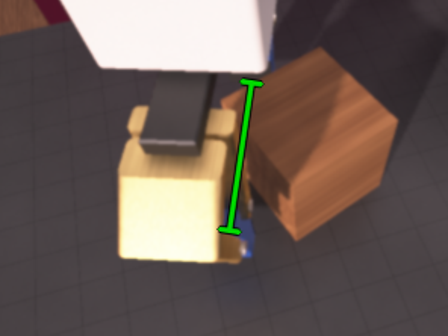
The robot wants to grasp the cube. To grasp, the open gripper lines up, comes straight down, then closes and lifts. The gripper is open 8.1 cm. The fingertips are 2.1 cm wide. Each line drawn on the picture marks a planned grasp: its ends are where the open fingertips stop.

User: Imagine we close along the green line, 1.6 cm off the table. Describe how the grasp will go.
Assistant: It slips out of the fingers as they lift.
